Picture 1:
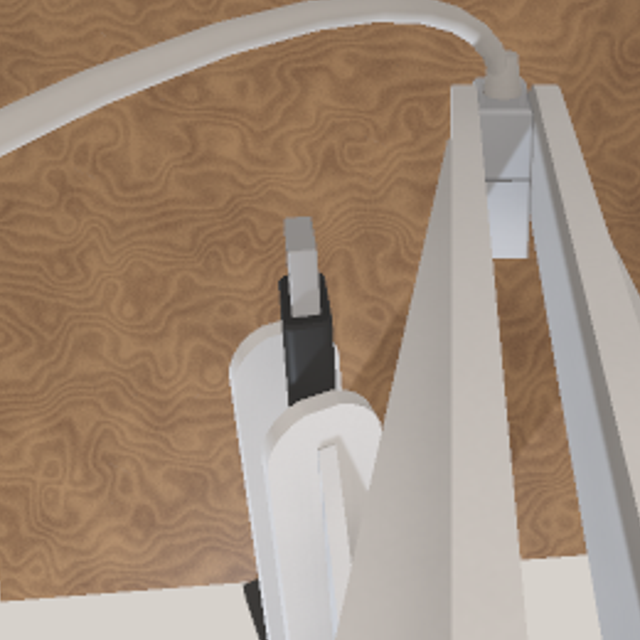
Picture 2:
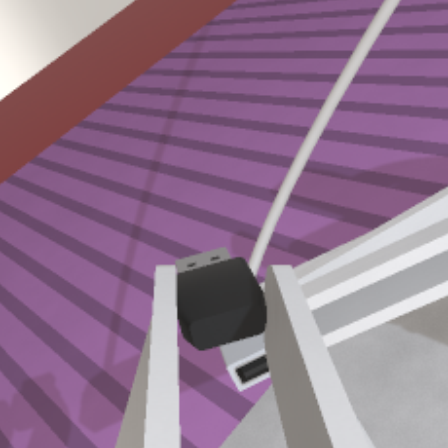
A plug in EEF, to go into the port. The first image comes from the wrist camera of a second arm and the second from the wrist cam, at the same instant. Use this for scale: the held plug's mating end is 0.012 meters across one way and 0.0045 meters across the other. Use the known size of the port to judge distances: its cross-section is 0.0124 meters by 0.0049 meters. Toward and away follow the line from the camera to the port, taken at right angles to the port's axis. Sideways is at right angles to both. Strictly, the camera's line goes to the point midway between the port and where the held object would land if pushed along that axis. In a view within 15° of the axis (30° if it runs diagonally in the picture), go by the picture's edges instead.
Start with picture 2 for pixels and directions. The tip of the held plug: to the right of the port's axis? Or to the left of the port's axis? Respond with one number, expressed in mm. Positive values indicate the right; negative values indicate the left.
-3.3
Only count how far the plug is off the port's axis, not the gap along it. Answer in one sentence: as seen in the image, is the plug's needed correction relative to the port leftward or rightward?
Its needed correction is rightward.
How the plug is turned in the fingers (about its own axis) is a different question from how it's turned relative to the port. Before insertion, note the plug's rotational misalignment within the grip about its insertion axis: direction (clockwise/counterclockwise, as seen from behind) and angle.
Counterclockwise, 14.1°
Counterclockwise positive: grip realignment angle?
-14.1°
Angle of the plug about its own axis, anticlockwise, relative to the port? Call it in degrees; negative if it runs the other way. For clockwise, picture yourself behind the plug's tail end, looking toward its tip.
-11.9
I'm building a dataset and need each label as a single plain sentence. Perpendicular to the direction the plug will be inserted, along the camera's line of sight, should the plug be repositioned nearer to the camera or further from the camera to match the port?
It should be repositioned further from the camera.
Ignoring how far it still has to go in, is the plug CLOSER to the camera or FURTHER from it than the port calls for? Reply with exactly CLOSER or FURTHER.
CLOSER
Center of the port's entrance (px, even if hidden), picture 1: x=498, y=234
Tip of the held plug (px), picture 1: x=299, y=233
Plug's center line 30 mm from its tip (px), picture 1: x=310, y=385
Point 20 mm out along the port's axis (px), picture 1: x=495, y=338
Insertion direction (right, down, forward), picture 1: [0.02, -0.91, -0.41]
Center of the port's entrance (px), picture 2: x=261, y=365
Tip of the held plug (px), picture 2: x=202, y=262
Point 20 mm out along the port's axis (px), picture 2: x=279, y=408
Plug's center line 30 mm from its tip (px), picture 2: x=223, y=316
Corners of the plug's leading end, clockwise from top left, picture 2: x=174, y=260, x=225, y=246, x=229, y=264, x=179, y=278
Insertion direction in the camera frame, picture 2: [-0.18, -0.46, 0.87]
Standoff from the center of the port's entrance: 0.2 mm
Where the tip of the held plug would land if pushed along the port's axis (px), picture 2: x=202, y=261
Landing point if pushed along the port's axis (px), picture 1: x=299, y=232
